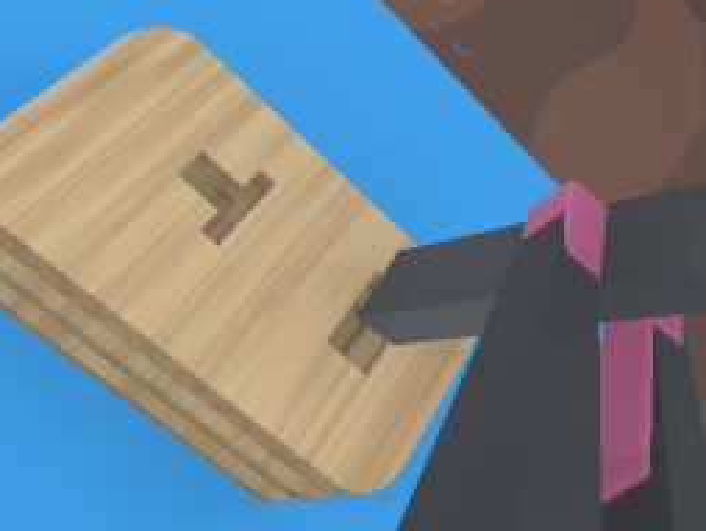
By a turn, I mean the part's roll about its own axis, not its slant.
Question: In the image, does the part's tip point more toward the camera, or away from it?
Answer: away
